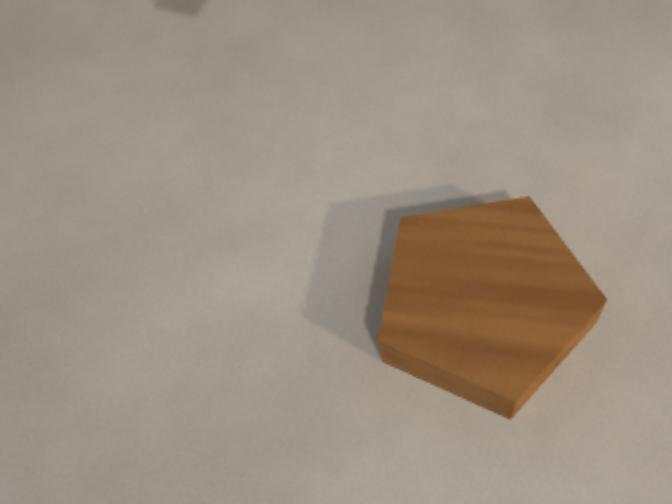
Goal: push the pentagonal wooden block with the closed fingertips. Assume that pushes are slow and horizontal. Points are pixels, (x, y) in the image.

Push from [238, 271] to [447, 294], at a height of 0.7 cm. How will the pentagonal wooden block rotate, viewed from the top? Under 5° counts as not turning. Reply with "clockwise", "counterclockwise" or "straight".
straight
